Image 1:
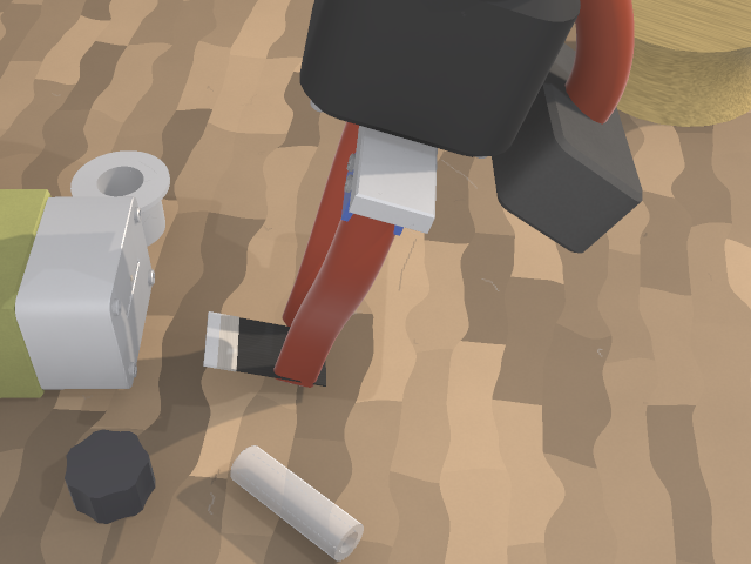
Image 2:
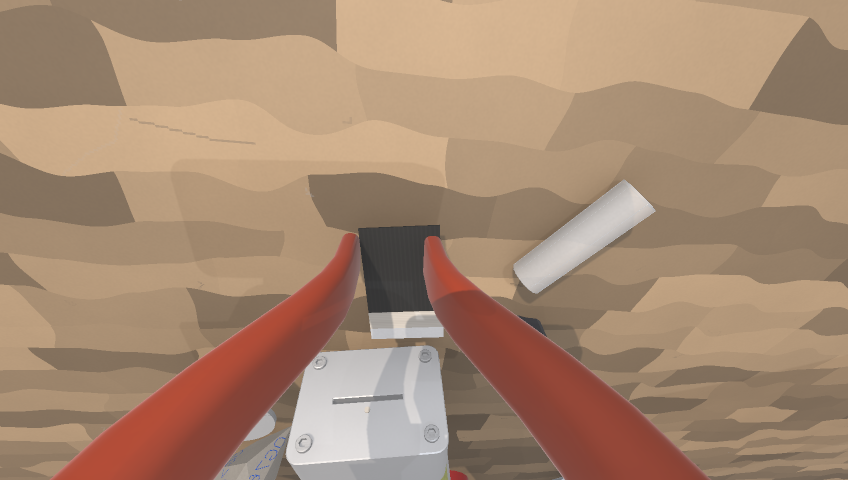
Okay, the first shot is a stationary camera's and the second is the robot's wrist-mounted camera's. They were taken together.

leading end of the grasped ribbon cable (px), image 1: (206, 338)
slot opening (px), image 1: (133, 287)
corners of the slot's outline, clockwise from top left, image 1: (138, 258), (139, 262), (127, 317), (126, 313)
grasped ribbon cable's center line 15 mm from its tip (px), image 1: (253, 346)
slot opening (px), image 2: (368, 398)
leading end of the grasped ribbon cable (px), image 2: (407, 337)
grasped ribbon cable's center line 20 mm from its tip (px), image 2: (403, 283)
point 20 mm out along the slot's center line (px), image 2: (361, 367)
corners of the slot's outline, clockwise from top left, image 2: (333, 398), (402, 393), (402, 398), (332, 403)
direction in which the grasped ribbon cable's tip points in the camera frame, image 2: [0.05, 0.94, 0.35]
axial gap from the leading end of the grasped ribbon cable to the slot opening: 24 mm
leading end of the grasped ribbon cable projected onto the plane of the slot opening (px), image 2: (409, 375)
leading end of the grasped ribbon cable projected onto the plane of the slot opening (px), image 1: (129, 338)

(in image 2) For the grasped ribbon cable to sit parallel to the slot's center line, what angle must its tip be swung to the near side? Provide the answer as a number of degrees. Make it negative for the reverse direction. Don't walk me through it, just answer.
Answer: -18

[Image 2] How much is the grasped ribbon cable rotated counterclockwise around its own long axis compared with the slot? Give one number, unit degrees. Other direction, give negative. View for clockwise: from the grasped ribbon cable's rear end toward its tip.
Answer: -5

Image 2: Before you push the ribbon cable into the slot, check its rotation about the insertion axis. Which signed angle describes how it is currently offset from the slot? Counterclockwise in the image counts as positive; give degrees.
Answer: -5°

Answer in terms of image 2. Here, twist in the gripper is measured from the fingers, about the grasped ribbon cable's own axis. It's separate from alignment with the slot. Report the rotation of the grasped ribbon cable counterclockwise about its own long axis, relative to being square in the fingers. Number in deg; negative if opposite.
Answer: -6

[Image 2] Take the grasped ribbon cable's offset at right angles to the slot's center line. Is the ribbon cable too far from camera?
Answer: Yes

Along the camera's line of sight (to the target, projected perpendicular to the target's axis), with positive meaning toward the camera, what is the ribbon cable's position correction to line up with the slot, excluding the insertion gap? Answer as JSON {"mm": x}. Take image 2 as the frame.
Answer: {"mm": 6}

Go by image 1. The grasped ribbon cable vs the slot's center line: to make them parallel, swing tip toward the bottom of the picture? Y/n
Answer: yes

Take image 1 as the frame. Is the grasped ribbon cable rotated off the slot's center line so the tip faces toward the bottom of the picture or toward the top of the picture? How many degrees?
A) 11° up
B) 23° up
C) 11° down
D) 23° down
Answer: A

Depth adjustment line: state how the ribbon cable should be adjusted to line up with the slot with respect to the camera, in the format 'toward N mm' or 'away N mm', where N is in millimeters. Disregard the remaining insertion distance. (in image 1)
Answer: away 5 mm
